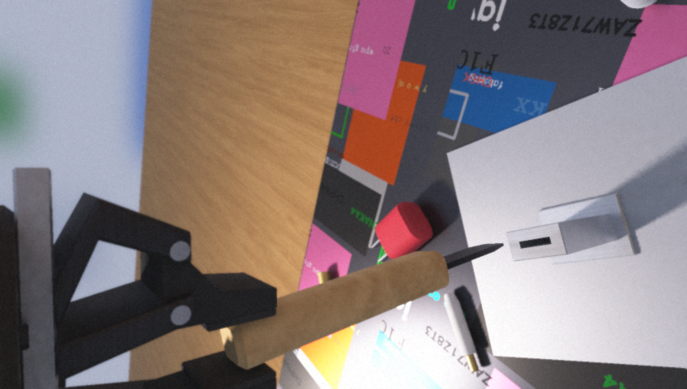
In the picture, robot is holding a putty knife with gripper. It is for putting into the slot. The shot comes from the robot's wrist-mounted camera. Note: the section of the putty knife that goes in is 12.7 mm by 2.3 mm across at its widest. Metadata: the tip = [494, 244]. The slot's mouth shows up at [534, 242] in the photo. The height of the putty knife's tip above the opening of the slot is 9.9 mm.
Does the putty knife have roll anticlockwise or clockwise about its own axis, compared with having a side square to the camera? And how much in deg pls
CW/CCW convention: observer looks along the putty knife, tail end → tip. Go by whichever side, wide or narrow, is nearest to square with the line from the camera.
Clockwise, 14°

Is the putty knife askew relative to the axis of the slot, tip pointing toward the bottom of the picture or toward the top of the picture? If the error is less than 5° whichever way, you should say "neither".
Up

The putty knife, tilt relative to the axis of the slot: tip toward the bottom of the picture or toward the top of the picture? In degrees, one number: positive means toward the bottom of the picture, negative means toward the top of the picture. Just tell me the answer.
-6

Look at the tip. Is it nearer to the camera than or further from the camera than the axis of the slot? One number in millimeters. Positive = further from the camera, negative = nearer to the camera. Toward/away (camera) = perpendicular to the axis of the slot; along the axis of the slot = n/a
13

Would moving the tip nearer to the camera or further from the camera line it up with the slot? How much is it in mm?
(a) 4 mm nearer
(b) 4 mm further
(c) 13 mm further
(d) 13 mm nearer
d

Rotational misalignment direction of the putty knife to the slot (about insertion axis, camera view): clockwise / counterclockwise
clockwise

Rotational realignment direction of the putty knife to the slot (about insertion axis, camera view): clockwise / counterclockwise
counterclockwise

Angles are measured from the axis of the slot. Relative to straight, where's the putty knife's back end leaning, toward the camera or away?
It's leaning away from the camera.

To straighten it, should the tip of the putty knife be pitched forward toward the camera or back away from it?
The tip should be pitched back away from the camera.

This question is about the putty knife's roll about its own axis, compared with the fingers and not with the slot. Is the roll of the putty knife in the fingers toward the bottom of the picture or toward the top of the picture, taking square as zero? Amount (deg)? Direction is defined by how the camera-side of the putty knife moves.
Up, 12°
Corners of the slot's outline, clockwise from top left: [519, 241], [549, 236], [551, 244], [520, 248]
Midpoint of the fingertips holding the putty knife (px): [259, 331]
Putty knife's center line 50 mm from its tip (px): [406, 277]
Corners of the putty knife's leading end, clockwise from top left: [484, 243], [503, 242], [504, 245], [485, 246]
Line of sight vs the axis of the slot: 27°
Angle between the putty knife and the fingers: 12°
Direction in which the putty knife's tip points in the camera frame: [0.84, -0.18, 0.51]
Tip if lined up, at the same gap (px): [523, 245]
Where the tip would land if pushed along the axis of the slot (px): [506, 242]
